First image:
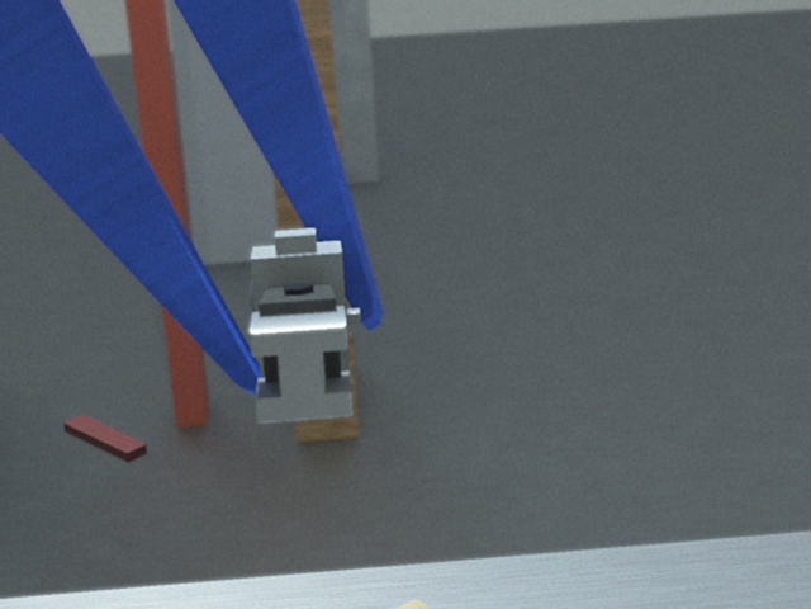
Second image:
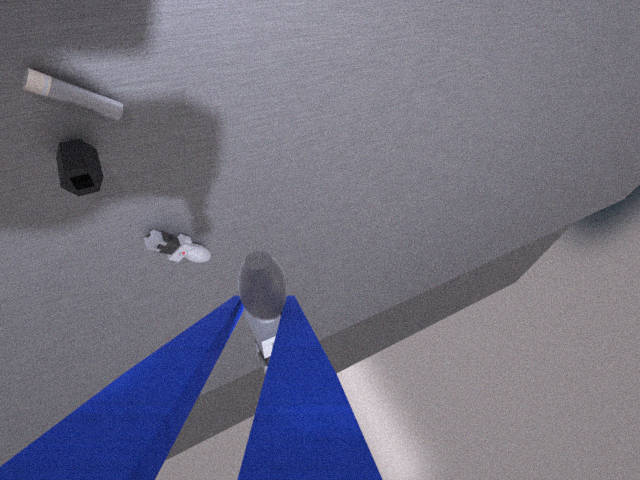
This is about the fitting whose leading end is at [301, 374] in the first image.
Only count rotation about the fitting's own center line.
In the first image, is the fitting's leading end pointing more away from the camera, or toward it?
toward

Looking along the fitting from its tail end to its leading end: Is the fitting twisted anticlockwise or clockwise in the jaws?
anticlockwise

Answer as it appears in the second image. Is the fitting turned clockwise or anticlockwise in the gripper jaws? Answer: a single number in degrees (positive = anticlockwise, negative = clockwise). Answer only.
28.1
